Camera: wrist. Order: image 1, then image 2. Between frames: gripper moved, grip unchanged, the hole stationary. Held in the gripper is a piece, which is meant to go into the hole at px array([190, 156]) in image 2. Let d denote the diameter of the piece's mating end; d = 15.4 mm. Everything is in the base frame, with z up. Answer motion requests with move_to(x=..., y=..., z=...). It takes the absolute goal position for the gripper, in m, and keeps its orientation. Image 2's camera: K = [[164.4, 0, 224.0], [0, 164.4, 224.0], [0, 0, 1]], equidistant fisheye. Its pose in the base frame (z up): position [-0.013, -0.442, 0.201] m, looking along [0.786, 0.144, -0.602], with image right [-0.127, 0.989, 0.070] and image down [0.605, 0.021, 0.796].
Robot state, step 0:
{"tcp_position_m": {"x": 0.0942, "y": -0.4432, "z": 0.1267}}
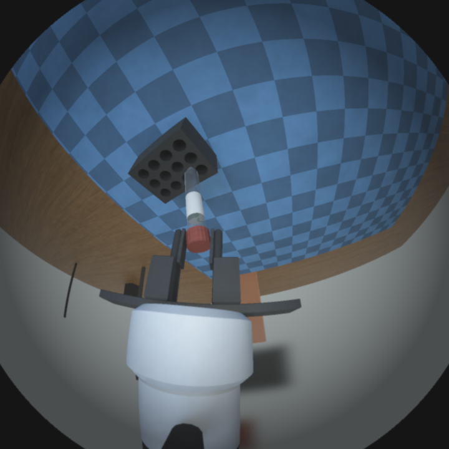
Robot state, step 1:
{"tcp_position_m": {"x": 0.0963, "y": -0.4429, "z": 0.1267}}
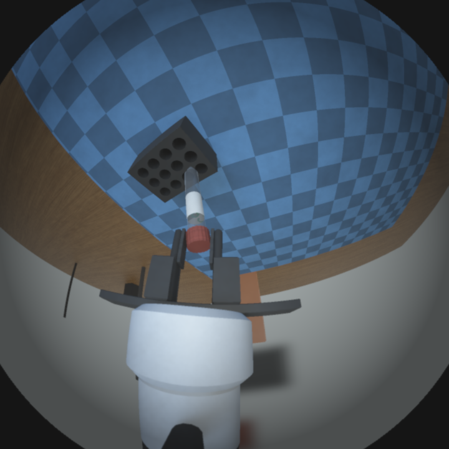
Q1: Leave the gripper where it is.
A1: move_to(x=0.0963, y=-0.4429, z=0.1267)
